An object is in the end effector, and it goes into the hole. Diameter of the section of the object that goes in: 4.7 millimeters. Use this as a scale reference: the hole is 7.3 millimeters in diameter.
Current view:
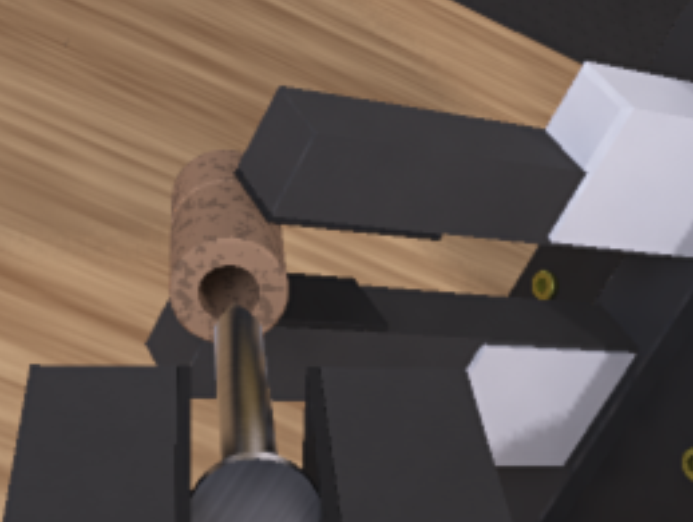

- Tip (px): (235, 304)
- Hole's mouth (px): (228, 293)
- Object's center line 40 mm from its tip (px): (253, 508)
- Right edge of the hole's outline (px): (259, 291)
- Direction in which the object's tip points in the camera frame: [-0.02, -0.19, 0.98]
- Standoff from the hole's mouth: 25 mm
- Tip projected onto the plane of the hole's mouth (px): (229, 195)
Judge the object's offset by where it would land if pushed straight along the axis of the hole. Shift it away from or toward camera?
Away
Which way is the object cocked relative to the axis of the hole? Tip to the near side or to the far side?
Far side
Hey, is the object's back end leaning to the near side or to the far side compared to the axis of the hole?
Near side
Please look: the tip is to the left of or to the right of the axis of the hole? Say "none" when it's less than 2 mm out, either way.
none
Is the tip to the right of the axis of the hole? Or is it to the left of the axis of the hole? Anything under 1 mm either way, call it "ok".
ok
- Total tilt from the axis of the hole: 7 degrees
